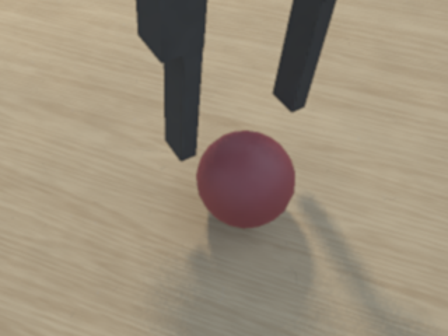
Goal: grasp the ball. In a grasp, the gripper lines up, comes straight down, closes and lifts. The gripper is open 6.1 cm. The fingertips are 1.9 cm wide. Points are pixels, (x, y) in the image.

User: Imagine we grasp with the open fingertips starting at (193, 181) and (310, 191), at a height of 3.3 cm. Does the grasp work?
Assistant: Yes
